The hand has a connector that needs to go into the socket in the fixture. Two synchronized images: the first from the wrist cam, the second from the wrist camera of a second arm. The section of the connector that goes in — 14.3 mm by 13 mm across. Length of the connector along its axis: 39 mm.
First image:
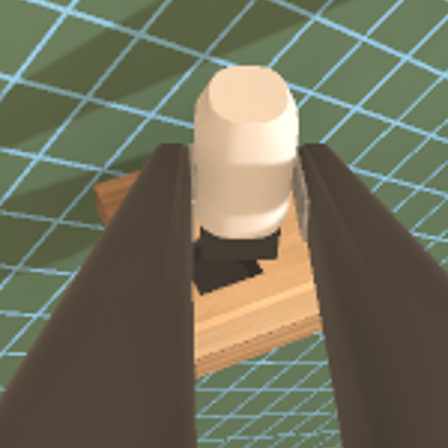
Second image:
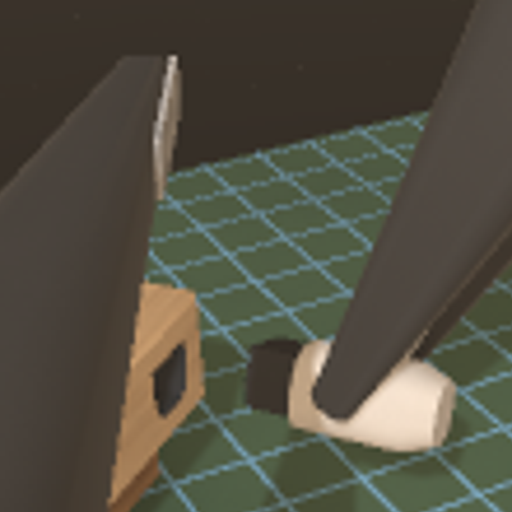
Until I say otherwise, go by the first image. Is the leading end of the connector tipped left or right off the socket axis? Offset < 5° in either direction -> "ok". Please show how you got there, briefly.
Leading end at (237, 232)
30 mm back along its center line: (245, 130)
If it were straight, that would be at (247, 136)
The difference has a component of 2.6 px left
At about 5.89 px/mm, that's 2.6 / 5.89 = 0.4 mm
Its back end leans asin(0.4 / 30) = 1° that way, so its leading end points right
So: ok

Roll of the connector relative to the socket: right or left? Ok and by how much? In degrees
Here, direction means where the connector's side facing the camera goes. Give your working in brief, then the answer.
Across its leading end, its midline runs from (200, 232) to (274, 232)
Matched to the socket, that would run from (203, 244) to (271, 221)
So it's rolled about 22° left
So: left, 22°

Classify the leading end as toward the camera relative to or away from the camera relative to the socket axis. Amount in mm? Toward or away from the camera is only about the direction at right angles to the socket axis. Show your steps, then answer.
The first image: leading end at (237, 232), socket at (219, 259)
The second image: leading end at (259, 371), socket at (170, 382)
Let g be the gap along the axis, d the offset away from the first image's camera, and s the offset to the right in the first image
s ≈ 3.2 mm
In the first image it looks 5.4 mm out along the axis: 0.52 g + 0.85 d - 0.01 s = 5.4
In the second image it looks 17.0 mm out along the axis: 0.91 g + 0.06 d - 0.42 s = 17.0
Solving: g = 20.6 mm, d = -6.2 mm
So: toward, 6.2 mm

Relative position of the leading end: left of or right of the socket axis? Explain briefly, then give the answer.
Leading end at (237, 232), socket at (219, 259)
Gap along the axis ≈ 20.6 mm
Pushed straight in, it lands at (232, 285)
Its miss has a component of 15.0 px right
Scale that way ≈ 4.72 px/mm
Offset = 15.0 / 4.72 = 3.2 mm
So: right
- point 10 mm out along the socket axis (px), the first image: (221, 234)
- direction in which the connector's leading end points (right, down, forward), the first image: [0.00, 0.62, 0.79]
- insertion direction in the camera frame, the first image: [-0.01, 0.59, 0.81]
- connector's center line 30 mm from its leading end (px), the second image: (399, 404)
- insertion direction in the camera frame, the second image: [-0.93, -0.11, 0.36]
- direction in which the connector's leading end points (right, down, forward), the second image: [-0.93, -0.16, 0.35]
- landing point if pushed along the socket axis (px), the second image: (168, 353)

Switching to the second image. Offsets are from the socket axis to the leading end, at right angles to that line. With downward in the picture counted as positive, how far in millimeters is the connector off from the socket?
-5.8 mm
